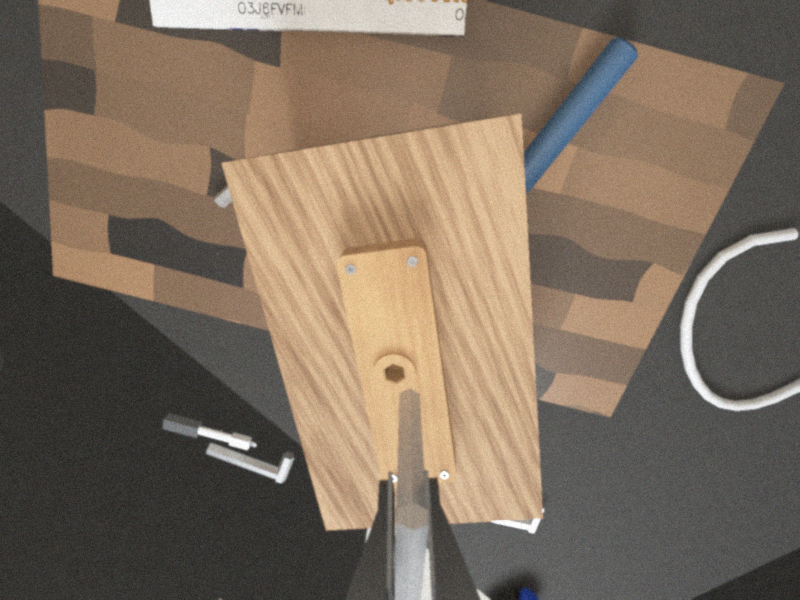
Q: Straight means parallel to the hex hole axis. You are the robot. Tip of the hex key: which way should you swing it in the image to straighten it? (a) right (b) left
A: a
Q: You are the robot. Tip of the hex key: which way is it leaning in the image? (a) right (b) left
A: b
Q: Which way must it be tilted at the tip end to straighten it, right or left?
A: right
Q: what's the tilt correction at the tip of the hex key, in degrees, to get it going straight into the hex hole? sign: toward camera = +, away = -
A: +3°
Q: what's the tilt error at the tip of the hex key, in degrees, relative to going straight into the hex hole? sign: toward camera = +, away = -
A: -3°
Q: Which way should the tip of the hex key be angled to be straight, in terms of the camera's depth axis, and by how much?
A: Toward the camera, 3°
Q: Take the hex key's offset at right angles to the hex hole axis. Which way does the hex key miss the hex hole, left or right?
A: right
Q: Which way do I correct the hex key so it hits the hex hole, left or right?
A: left
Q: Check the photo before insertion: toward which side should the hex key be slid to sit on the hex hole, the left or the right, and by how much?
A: The left, 7.0 mm
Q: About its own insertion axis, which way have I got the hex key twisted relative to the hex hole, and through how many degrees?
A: Clockwise, through 12 degrees.
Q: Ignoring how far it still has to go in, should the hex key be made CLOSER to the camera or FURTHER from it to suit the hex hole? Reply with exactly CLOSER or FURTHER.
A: FURTHER
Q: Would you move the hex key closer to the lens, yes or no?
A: No
